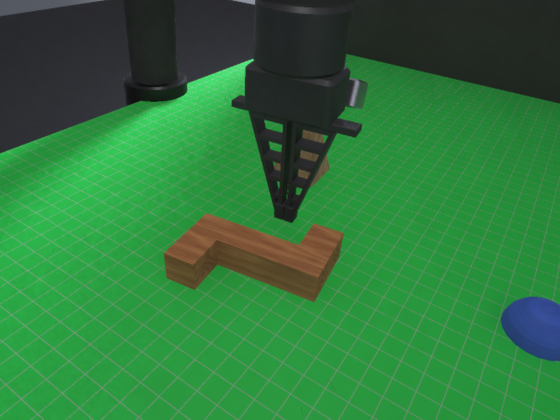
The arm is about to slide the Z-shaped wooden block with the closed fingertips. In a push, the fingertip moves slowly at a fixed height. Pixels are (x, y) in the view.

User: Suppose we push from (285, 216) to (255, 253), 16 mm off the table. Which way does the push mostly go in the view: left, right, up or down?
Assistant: down

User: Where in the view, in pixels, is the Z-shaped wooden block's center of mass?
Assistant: (257, 255)

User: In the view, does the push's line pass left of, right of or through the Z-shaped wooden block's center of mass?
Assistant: Through it

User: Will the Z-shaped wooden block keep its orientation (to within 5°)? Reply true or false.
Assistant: true
